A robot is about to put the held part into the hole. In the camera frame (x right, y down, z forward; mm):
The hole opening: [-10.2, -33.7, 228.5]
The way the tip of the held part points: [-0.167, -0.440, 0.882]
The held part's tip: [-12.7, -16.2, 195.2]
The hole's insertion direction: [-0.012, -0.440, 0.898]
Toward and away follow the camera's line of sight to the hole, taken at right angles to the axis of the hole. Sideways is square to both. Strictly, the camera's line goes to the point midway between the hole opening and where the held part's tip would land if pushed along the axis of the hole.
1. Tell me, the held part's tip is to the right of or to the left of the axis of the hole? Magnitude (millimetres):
2.8 mm left

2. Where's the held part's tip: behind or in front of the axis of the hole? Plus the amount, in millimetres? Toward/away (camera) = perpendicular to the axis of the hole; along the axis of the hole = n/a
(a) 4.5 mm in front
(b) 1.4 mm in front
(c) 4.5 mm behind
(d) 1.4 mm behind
d

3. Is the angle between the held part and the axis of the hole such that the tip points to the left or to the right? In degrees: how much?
8.9° left
